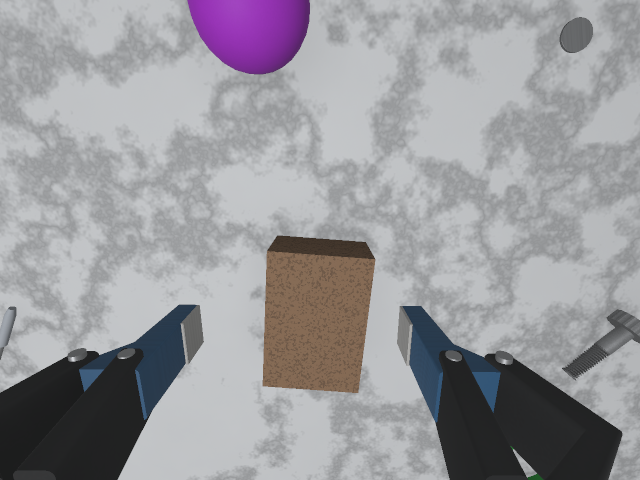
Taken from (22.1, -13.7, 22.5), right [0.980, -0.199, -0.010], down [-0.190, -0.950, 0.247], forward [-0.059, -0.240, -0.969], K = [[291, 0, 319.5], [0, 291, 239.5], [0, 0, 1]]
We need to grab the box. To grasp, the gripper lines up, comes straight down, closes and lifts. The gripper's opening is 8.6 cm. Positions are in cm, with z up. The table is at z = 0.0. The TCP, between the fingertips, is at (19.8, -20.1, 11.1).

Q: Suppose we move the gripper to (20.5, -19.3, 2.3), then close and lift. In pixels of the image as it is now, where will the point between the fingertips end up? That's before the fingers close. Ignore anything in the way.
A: (316, 248)

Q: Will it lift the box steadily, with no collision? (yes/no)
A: yes

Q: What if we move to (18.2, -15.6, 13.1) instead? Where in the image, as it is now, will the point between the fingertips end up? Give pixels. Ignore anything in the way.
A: (221, 248)

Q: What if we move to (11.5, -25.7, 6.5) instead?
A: (200, 385)

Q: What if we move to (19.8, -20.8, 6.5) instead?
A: (308, 295)

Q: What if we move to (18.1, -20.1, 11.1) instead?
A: (263, 330)

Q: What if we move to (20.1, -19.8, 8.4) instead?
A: (307, 291)

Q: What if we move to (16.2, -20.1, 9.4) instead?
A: (231, 318)

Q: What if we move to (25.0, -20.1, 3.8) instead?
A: (384, 253)
